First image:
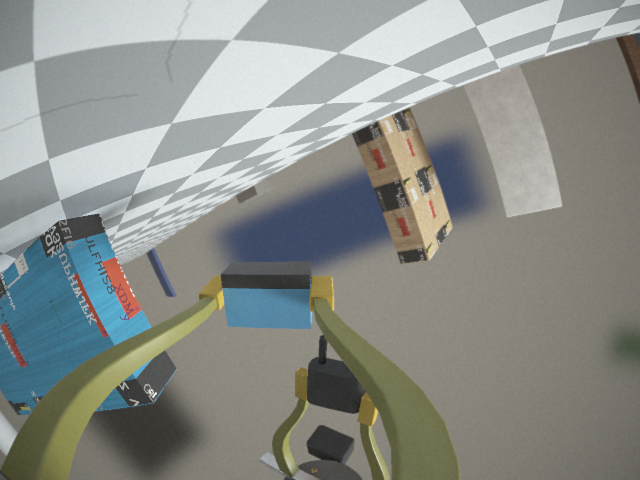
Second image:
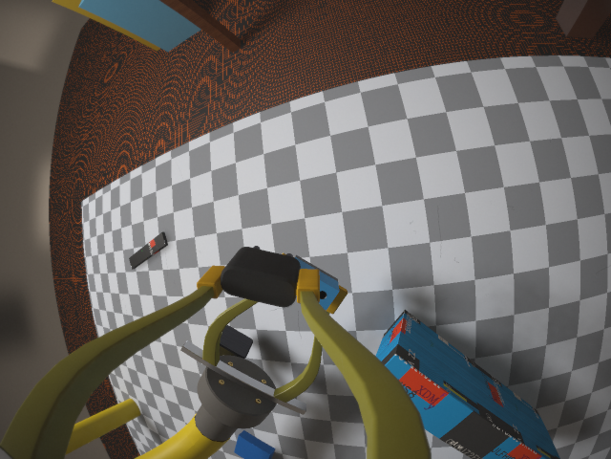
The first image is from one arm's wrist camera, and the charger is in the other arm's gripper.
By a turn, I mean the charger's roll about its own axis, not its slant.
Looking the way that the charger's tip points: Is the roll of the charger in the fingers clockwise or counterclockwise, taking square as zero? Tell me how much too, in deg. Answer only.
12° clockwise
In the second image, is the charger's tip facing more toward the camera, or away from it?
away
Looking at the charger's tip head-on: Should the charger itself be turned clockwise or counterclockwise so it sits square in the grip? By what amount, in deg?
12° clockwise
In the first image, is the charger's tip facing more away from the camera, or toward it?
toward
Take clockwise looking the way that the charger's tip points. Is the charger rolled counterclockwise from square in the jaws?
no
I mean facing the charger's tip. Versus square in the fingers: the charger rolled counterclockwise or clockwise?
counterclockwise
